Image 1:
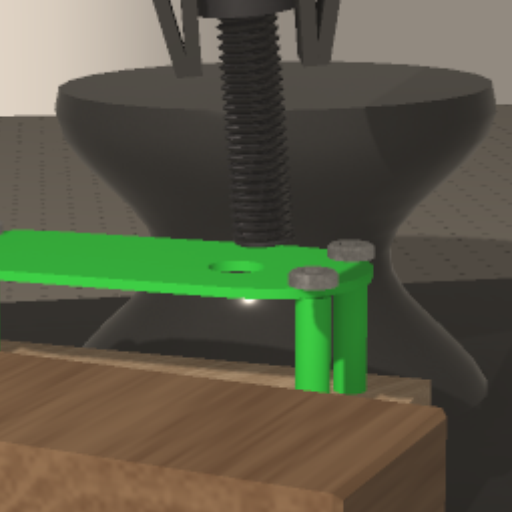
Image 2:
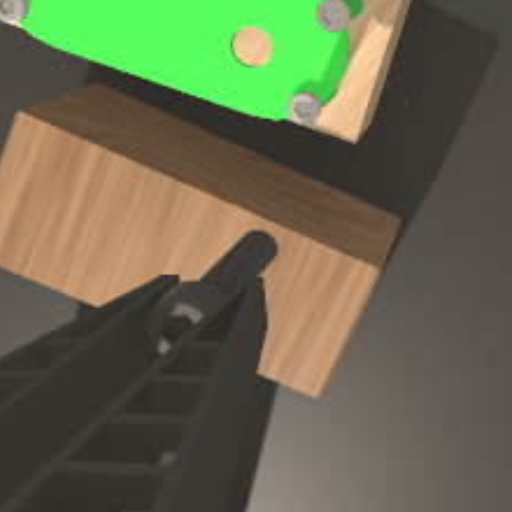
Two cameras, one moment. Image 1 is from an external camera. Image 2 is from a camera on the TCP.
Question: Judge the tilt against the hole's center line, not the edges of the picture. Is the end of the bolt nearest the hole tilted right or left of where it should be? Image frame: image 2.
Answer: right
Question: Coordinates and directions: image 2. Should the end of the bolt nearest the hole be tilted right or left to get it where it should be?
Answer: left
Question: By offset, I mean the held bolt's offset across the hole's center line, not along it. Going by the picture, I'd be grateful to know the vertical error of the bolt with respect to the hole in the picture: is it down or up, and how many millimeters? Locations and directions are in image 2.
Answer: Down, 39.4 mm
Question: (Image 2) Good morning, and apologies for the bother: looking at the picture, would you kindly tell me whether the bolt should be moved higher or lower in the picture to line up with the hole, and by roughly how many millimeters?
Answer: Higher, by 39.4 mm
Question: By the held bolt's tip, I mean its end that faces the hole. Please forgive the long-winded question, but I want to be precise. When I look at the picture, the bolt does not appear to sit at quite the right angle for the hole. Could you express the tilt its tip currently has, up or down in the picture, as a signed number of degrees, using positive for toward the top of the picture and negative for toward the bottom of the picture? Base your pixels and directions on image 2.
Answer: +2.1°
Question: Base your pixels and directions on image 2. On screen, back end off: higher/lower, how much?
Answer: Lower, 2.1°
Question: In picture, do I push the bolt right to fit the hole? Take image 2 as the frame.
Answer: No
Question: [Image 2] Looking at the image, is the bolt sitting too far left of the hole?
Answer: No
